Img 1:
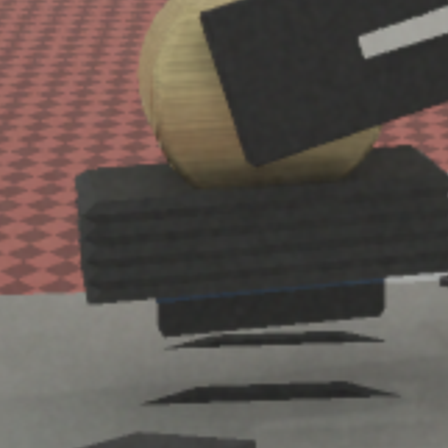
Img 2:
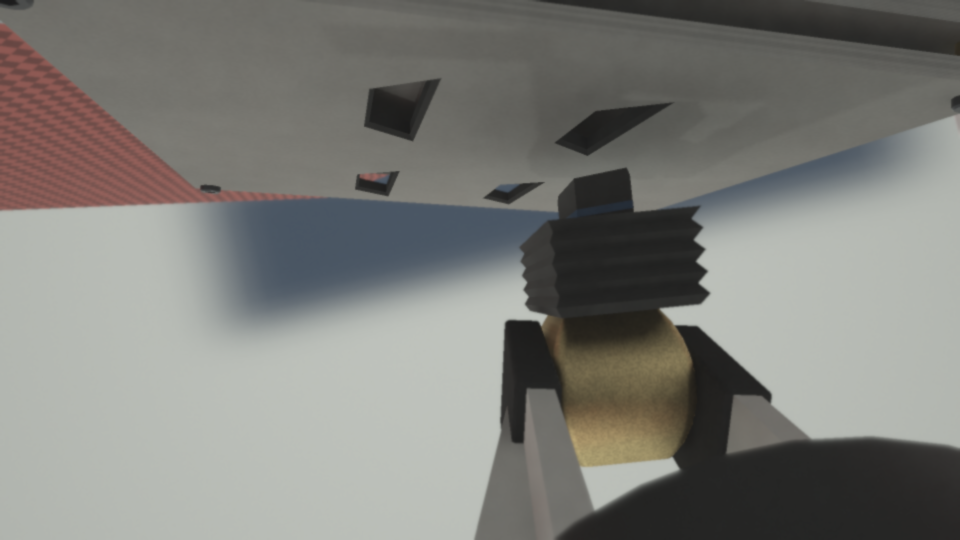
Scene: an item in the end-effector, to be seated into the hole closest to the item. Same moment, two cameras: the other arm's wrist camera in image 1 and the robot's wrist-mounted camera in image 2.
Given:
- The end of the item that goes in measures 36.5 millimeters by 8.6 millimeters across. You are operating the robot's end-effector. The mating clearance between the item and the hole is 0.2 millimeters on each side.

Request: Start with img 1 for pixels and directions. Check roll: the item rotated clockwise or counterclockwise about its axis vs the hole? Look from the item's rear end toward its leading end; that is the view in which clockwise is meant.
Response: counterclockwise
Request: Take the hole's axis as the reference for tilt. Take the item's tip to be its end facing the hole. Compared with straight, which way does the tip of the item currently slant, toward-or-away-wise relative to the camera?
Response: Away from the camera
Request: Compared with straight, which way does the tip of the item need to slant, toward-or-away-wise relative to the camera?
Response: Toward the camera
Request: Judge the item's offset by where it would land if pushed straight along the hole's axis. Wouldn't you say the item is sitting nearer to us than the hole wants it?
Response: No
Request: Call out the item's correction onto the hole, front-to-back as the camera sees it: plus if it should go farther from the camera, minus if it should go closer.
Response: -2.6 mm
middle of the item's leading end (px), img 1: (269, 318)
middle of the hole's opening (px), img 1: (270, 392)
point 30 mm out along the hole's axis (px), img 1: (264, 206)
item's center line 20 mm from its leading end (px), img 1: (264, 198)
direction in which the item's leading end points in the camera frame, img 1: [0.02, 0.97, 0.24]
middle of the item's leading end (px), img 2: (585, 185)
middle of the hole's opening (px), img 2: (599, 130)
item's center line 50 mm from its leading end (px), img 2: (612, 438)
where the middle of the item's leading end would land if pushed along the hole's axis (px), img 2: (587, 129)
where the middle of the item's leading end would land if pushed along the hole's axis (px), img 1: (272, 388)
